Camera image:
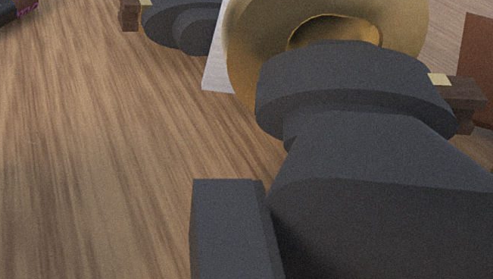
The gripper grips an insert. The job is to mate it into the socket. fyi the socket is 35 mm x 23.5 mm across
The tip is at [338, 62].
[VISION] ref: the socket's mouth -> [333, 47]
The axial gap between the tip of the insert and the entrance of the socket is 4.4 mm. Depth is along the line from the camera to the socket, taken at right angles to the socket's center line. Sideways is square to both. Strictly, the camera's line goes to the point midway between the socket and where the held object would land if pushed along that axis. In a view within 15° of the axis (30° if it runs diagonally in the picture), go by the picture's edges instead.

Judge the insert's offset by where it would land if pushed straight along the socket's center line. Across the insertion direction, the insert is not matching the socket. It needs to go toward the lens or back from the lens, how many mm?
Toward the lens, 4.0 mm.
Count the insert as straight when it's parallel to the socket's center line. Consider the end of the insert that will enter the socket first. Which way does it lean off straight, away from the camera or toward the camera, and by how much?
Away from the camera, 10°
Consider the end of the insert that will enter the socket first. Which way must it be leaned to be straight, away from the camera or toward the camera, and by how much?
Toward the camera, 10°
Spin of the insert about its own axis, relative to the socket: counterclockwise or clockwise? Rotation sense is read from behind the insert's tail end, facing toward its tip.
counterclockwise
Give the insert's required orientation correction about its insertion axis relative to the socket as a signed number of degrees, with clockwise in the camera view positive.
14°
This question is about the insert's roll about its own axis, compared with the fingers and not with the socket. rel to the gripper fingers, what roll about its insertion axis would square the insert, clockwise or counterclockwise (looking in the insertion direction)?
clockwise
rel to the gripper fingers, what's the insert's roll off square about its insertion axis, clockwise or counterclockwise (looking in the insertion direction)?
counterclockwise
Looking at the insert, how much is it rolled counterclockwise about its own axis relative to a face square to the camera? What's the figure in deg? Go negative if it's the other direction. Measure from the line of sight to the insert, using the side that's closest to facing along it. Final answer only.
-20
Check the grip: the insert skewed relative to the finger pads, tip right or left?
right
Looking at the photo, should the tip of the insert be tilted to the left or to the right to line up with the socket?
To the left.
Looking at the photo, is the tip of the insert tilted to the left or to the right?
To the right.
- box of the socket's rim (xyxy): [288, 16, 380, 74]
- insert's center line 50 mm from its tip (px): [357, 150]
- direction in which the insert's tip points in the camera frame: [0.21, -0.62, 0.76]
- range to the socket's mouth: 16.5 cm
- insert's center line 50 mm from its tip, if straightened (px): [396, 158]
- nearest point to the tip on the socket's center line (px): [337, 53]
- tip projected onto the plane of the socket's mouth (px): [334, 56]
